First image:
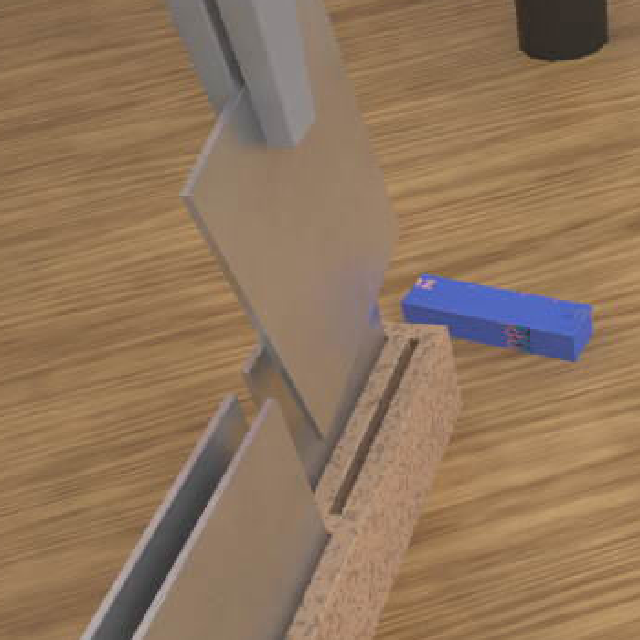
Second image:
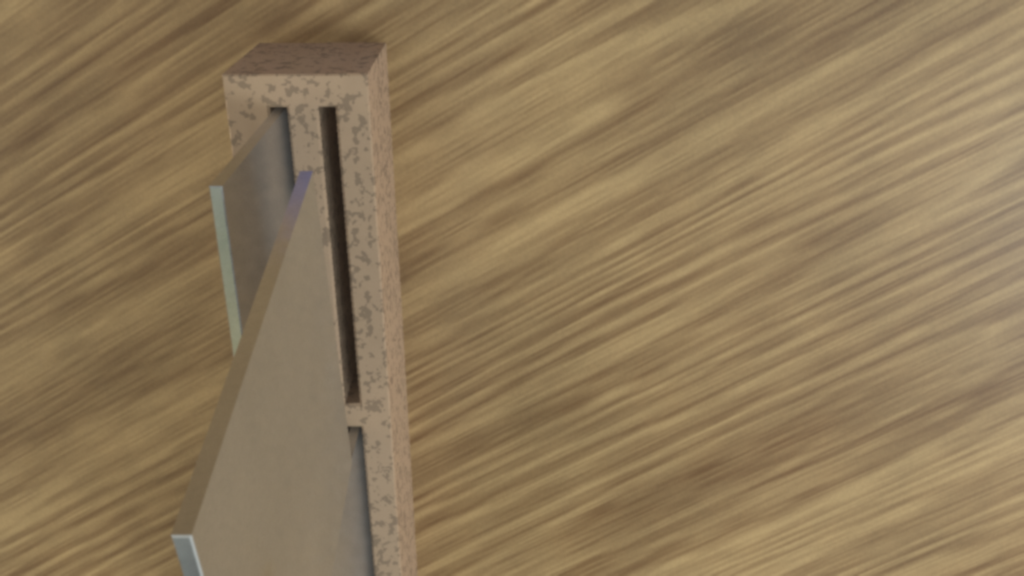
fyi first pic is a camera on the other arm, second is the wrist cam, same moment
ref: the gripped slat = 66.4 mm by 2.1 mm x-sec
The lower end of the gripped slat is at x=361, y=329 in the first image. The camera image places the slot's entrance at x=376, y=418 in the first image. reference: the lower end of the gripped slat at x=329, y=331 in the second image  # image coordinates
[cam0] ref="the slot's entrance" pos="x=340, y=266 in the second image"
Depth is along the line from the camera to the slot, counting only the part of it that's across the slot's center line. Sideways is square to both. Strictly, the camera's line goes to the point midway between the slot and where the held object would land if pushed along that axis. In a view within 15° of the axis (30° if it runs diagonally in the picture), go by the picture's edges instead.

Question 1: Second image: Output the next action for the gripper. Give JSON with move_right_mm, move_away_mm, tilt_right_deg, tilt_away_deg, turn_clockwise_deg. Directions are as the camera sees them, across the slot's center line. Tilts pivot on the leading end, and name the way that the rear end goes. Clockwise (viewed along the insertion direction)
{"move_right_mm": -2.4, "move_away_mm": 1.4, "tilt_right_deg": -4, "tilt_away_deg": -10, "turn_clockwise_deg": 0}
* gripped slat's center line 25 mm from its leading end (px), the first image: x=330, y=257
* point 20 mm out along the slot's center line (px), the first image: x=360, y=361
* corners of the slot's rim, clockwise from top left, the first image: x=408, y=337, x=419, y=337, x=340, y=513, x=327, y=511
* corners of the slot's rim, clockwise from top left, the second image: x=317, y=107, x=335, y=107, x=359, y=404, x=344, y=404
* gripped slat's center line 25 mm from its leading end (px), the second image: x=305, y=428
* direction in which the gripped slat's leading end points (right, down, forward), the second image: [0.00, -0.59, 0.81]
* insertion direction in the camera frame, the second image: [0.00, -0.42, 0.91]
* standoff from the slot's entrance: 30.2 mm
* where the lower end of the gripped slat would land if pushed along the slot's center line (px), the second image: x=353, y=264
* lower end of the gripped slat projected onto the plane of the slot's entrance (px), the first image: x=386, y=418

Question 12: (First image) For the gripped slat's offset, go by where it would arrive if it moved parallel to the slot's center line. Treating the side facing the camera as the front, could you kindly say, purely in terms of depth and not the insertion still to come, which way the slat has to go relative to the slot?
Toward the back

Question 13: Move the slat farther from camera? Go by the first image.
Yes
